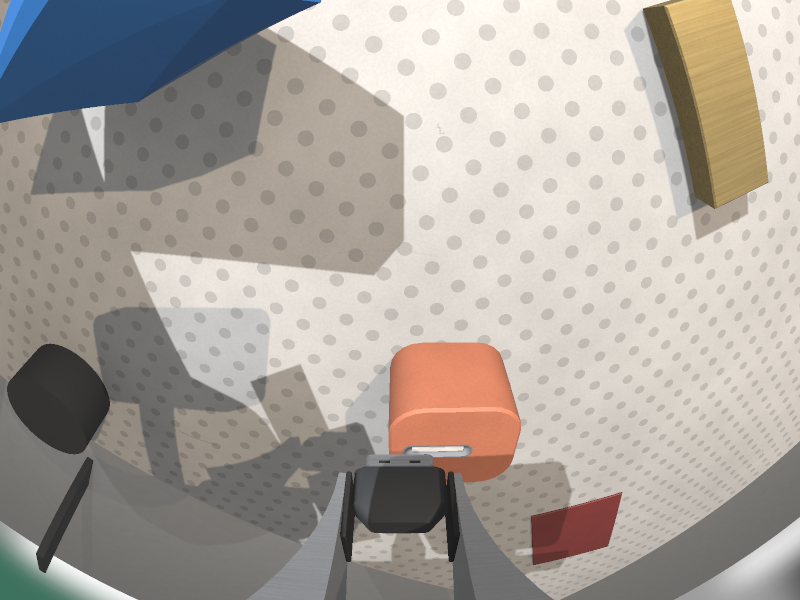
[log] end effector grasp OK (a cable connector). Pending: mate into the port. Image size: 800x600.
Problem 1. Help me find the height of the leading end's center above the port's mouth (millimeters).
5
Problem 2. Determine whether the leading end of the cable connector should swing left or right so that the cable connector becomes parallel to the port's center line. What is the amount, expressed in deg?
0°
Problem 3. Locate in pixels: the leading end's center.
(399, 458)
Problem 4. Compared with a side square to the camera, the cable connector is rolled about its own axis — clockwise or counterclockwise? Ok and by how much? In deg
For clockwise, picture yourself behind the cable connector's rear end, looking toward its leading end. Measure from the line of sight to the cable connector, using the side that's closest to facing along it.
0°
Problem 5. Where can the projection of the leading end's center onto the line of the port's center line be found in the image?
(438, 463)
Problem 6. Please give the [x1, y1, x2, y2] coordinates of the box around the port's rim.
[404, 445, 470, 457]
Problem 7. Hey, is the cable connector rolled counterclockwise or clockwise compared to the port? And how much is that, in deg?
0°
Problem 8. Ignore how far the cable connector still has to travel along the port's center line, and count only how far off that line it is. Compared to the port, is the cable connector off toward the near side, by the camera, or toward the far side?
Toward the near side, 3 mm.
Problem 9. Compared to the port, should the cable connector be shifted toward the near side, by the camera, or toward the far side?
Toward the far side, 3 mm.
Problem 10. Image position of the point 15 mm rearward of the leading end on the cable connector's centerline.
(399, 498)
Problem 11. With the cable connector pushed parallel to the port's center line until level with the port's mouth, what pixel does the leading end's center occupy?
(399, 447)
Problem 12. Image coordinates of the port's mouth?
(437, 451)
